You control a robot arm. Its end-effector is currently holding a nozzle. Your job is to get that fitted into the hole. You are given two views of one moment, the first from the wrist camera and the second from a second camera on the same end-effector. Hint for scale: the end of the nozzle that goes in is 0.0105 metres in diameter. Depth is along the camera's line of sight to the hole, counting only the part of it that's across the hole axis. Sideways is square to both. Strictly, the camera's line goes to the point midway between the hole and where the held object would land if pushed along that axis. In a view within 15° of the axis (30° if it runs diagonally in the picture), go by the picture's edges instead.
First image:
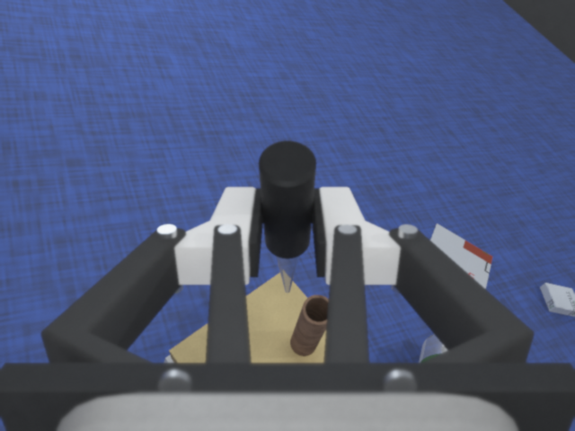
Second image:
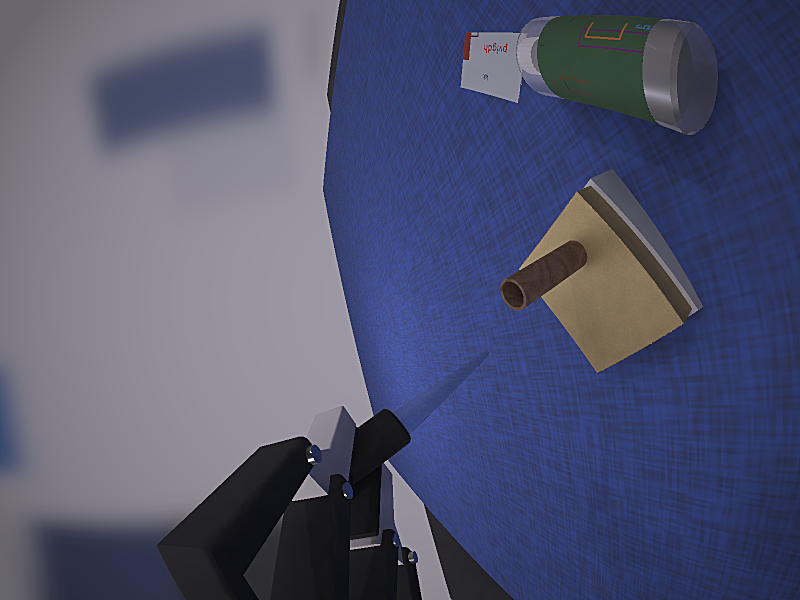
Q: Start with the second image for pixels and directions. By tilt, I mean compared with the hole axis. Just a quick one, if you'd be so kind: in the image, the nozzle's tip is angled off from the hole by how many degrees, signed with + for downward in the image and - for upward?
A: -6°
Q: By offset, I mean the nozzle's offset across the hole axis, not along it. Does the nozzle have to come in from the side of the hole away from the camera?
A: Yes
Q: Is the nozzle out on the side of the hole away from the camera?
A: Yes
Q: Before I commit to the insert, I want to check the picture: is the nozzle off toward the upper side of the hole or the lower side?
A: It's off toward the lower side in the picture.
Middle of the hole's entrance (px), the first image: (318, 309)
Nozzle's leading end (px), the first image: (287, 290)
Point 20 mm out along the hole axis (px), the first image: (326, 292)
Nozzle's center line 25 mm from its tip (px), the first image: (287, 265)
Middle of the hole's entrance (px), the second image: (512, 294)
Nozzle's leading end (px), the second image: (487, 352)
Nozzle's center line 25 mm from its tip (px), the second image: (440, 391)
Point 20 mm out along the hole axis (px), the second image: (477, 316)
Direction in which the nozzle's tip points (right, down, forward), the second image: [0.78, -0.51, 0.36]
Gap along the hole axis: 19.9 mm
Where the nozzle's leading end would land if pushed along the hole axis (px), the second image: (520, 329)
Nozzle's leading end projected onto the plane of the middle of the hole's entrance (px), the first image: (282, 308)
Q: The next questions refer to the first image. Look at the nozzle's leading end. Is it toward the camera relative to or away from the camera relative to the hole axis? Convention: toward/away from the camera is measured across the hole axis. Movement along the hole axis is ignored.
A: Toward
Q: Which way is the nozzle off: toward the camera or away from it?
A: Toward the camera, 5.5 mm.
